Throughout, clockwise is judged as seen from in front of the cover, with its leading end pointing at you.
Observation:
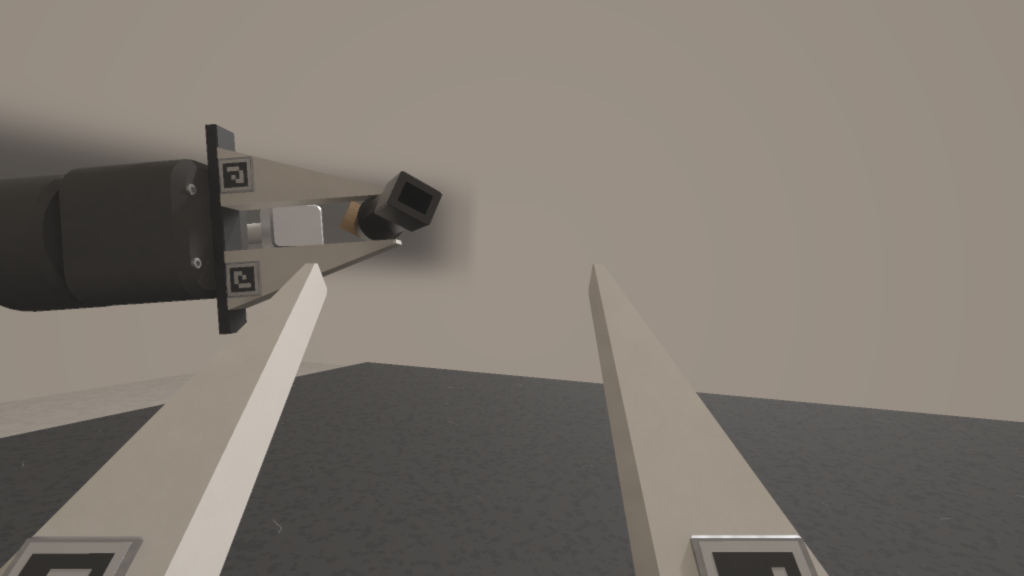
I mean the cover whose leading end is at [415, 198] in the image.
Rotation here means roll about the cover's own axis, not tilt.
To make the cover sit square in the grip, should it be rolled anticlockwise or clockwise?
anticlockwise
